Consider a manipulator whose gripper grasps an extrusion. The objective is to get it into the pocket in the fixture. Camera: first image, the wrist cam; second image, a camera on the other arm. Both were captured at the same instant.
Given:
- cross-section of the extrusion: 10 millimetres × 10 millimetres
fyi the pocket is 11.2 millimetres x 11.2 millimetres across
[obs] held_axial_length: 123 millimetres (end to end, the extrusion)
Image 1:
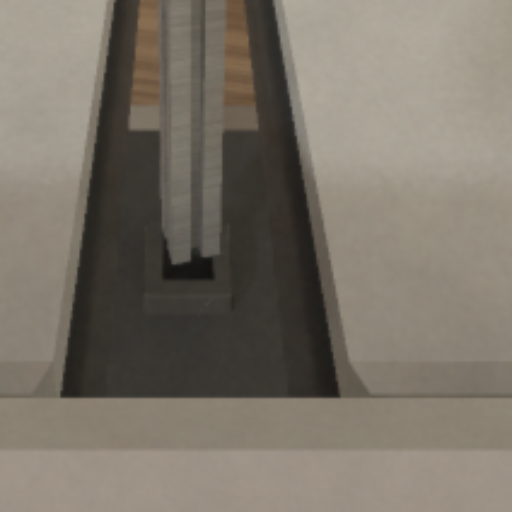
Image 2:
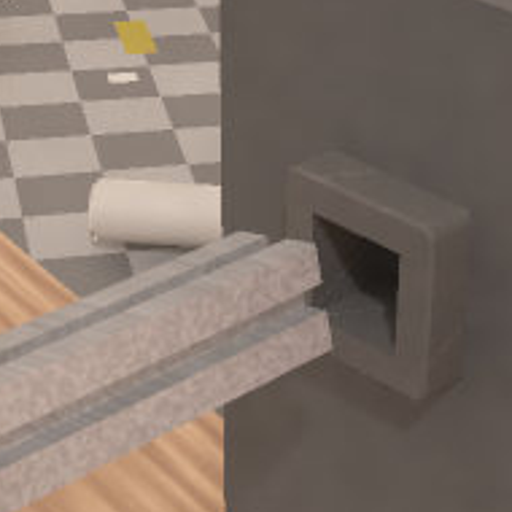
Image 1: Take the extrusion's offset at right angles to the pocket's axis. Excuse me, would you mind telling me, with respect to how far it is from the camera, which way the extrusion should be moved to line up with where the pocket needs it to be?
Farther from the camera
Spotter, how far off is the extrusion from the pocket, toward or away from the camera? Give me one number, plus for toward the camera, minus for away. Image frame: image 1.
+2.7 mm
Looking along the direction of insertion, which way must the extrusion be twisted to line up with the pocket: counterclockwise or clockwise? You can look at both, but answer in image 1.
clockwise
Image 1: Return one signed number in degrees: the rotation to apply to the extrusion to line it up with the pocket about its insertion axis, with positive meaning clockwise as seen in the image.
14
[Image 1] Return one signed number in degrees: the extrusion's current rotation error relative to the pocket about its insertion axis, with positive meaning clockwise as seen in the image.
-14
